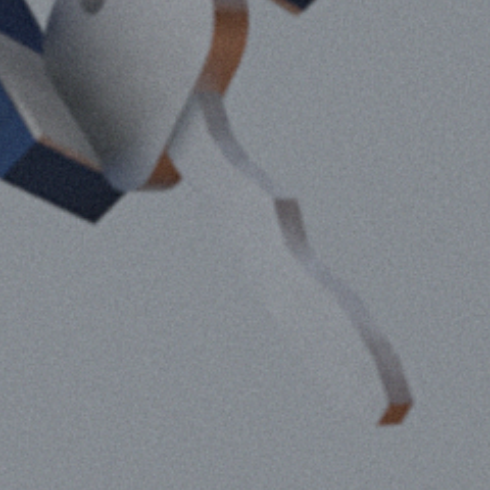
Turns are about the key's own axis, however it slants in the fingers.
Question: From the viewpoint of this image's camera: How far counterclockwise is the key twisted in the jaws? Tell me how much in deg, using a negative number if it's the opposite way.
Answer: +24
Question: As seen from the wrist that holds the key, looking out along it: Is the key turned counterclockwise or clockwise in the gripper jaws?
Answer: clockwise
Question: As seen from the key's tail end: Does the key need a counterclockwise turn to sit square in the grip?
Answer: yes
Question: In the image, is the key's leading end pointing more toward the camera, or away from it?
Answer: toward
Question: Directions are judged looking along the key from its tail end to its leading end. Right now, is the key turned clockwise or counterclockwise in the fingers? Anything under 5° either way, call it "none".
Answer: clockwise
